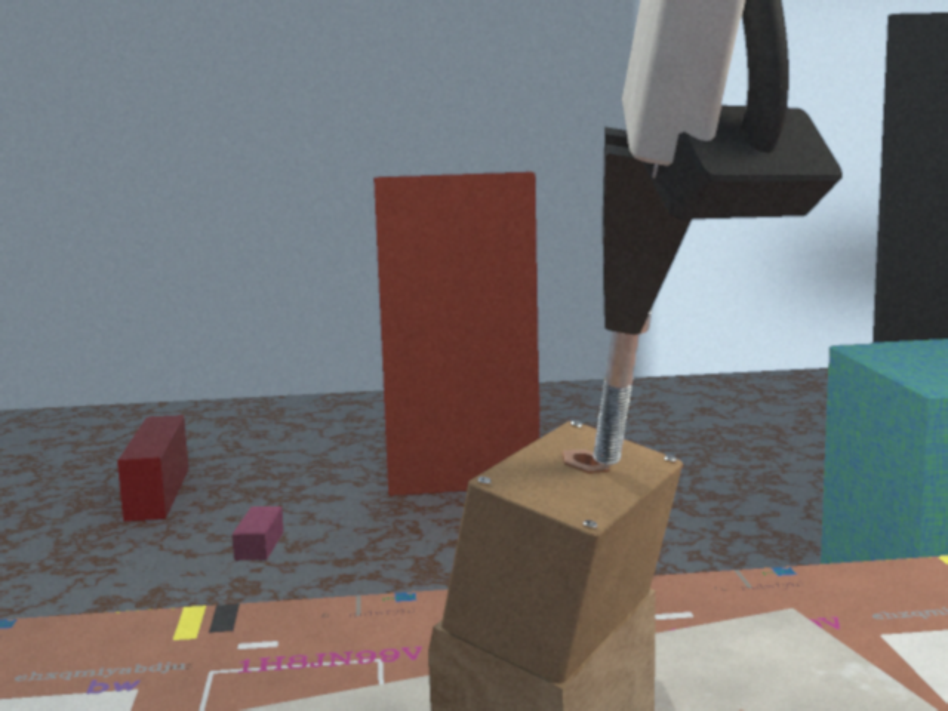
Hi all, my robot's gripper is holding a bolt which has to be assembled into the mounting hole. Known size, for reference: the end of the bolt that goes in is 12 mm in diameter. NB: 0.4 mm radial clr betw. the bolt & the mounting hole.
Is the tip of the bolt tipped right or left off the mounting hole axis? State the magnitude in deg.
Right, 4°
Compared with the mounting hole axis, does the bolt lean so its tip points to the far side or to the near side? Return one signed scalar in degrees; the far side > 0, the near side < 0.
11
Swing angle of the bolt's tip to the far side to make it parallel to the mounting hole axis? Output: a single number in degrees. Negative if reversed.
-11
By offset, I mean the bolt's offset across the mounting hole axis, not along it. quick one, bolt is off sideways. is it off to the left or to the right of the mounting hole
to the right
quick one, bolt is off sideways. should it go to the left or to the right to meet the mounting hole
to the left
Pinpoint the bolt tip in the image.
(606, 457)
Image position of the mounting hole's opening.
(586, 459)
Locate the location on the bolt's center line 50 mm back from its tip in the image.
(621, 358)
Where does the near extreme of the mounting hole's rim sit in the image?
(585, 464)
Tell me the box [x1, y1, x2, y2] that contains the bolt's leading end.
[593, 450, 619, 465]
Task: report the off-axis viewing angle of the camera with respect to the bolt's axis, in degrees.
56°
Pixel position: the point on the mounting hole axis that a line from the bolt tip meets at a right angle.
(588, 452)
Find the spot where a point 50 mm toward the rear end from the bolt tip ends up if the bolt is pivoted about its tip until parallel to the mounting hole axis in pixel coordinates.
(631, 351)
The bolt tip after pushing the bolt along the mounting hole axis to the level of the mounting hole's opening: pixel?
(604, 465)
